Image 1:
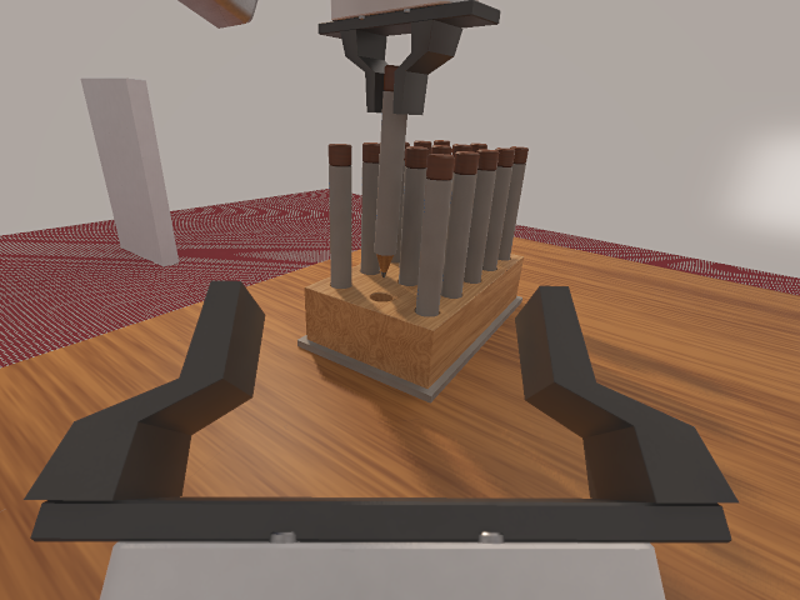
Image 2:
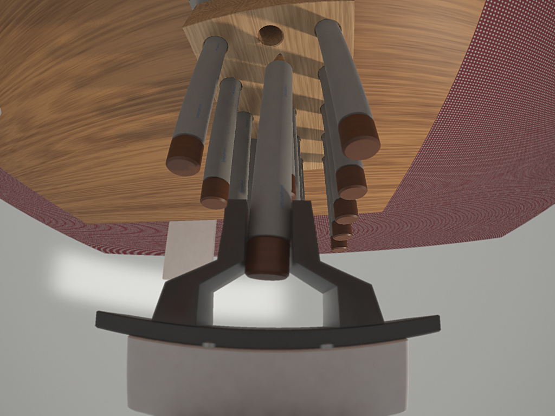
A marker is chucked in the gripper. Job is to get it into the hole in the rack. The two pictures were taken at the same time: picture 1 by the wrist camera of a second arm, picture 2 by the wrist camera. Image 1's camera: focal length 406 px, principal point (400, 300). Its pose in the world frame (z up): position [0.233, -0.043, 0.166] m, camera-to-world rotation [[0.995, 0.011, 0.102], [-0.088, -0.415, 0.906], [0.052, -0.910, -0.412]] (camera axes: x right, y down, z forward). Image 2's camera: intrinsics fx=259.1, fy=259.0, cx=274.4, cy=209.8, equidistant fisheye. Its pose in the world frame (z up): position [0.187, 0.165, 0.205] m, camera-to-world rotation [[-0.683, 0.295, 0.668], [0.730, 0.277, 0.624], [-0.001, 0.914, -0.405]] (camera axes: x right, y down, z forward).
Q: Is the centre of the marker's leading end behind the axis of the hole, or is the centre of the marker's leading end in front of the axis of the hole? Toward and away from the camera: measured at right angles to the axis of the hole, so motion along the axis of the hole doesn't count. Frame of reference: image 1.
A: Behind
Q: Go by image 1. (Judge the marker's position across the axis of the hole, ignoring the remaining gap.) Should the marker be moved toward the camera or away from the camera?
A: toward the camera
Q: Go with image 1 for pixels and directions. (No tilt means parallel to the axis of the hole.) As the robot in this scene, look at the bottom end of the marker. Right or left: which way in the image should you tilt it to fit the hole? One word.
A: right
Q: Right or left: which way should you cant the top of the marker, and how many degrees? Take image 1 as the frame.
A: Left, 2 degrees
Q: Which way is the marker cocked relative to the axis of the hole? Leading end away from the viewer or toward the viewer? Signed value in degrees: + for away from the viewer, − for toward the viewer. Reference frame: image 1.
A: 2
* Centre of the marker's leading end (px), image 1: (383, 277)
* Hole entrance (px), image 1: (381, 296)
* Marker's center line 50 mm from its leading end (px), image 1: (388, 208)
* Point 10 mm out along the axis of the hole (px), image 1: (382, 283)
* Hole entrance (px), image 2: (270, 36)
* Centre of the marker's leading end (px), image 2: (280, 54)
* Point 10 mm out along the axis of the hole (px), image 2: (269, 43)
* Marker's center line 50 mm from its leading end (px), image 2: (276, 105)
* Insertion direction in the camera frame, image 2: [0.00, -0.91, 0.40]
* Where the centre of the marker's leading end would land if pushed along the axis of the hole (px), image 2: (279, 46)
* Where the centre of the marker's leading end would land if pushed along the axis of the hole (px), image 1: (383, 291)
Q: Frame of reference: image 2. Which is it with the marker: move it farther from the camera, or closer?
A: Move it closer to the camera, 8 mm.
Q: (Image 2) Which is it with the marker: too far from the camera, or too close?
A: Too far from the camera, 8 mm.
